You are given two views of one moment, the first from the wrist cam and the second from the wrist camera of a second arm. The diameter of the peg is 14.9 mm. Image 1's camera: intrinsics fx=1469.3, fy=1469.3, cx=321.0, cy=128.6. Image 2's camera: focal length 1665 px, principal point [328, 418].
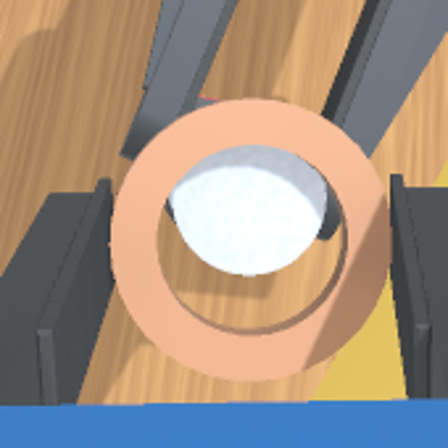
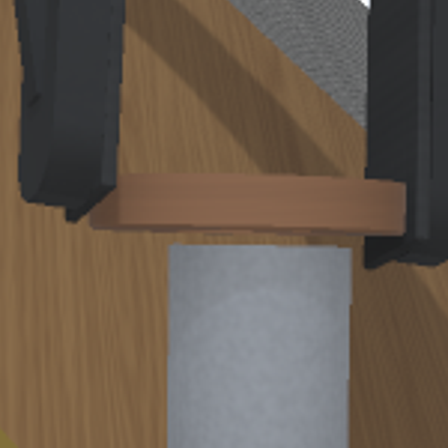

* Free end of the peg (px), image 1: [250, 198]
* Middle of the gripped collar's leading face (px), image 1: [249, 235]
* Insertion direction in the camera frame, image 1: [-0.13, -0.04, 0.99]
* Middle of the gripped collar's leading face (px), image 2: [247, 232]
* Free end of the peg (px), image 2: [260, 246]
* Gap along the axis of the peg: 0.11 cm
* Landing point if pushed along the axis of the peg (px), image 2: [247, 246]
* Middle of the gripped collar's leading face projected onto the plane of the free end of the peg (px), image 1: [248, 234]
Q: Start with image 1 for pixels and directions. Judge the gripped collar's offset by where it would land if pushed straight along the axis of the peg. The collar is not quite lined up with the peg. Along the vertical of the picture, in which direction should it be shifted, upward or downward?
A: Upward
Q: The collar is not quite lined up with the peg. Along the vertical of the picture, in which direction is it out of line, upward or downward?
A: Downward
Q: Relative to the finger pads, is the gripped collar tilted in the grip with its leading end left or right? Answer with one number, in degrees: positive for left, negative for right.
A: 7
